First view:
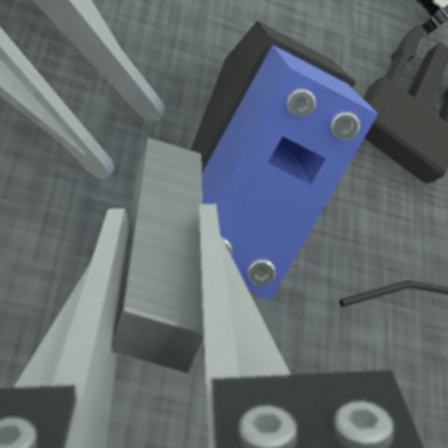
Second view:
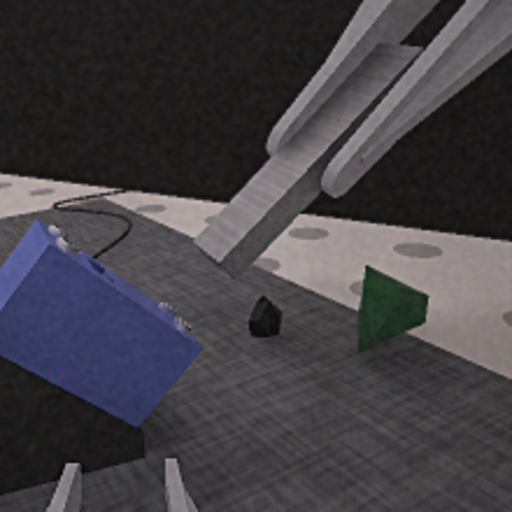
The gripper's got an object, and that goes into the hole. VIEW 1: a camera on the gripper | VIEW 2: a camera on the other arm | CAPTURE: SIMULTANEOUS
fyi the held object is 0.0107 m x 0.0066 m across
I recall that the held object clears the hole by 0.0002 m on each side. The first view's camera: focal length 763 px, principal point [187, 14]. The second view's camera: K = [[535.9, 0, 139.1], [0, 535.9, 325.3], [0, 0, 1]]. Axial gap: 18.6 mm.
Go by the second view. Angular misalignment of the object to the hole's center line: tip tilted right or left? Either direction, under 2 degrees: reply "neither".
left
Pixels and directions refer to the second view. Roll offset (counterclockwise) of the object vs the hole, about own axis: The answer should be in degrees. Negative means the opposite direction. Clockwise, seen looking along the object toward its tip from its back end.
10
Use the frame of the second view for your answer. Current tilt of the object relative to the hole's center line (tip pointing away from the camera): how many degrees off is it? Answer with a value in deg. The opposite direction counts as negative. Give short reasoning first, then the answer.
Tip at [213, 261]
50 mm back along its center line: [391, 73]
If it were straight, that would be at [381, 52]
The difference has a component of 8.0 px farther from the camera
At about 2.63 px/mm, that's 8.0 / 2.63 = 3.0 mm
Its back end leans asin(3.0 / 50) = 3° that way, so its tip points closer to the camera
Answer: -3
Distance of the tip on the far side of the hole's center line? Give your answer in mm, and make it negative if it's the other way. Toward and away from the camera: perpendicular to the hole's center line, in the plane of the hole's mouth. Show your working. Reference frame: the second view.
The second view: tip at [213, 261], hole at [100, 269]
The first view: tip at [169, 160], hole at [296, 160]
Let g be the gap along the axis, d the offset away from the second view's camera, and s the offset to the right in the second view
s ≈ 18.9 mm
In the second view it looks 15.4 mm out along the axis: 0.99 g + 0.13 d - 0.01 s = 15.4
In the first view it looks -10.8 mm out along the axis: 0.36 g + 0.92 d + 0.14 s = -10.8
Solving: g = 18.6 mm, d = -21.9 mm
Answer: -21.9
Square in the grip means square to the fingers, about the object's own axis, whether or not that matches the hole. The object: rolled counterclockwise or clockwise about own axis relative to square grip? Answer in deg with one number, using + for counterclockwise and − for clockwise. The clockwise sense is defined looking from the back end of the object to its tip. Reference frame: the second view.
-21
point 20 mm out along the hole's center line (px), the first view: [314, 194]
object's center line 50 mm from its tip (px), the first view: [158, 323]
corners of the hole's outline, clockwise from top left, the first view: [282, 135], [326, 158], [310, 185], [267, 162]
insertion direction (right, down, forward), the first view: [-0.03, -0.14, 0.99]
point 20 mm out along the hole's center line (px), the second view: [149, 204]
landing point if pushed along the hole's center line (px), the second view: [156, 331]
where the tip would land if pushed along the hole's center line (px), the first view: [169, 132]
